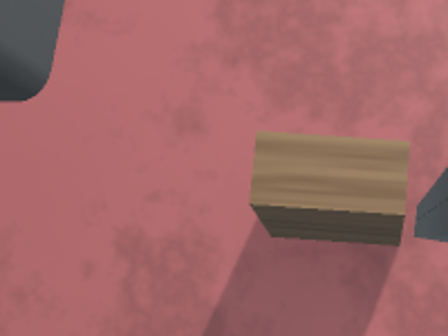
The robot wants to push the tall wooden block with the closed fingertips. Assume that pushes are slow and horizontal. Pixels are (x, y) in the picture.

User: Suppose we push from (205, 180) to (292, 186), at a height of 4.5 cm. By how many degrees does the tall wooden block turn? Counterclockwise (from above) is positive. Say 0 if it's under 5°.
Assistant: 0
